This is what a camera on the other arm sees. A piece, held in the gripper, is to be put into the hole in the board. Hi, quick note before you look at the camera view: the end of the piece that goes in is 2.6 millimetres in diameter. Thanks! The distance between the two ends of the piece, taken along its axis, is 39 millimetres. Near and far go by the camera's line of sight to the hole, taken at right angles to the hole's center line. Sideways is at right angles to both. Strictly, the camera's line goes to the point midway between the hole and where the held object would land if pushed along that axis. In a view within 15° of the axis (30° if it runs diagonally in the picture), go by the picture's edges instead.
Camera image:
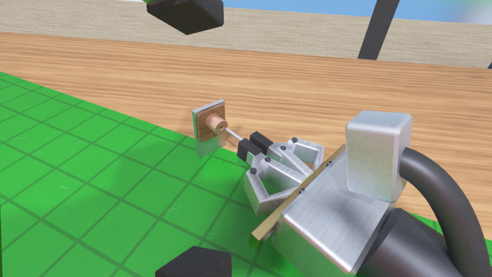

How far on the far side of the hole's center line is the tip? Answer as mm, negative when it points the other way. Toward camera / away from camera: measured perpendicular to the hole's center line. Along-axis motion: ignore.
-1

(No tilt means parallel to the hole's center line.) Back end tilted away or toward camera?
away

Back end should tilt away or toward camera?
toward
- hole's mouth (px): (221, 127)
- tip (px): (225, 127)
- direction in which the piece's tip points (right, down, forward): [-0.72, -0.52, 0.47]
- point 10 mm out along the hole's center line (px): (228, 133)
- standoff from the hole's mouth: 4 mm
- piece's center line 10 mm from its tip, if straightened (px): (232, 133)
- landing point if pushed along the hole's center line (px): (222, 125)
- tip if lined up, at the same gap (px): (224, 130)
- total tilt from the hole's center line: 7 degrees
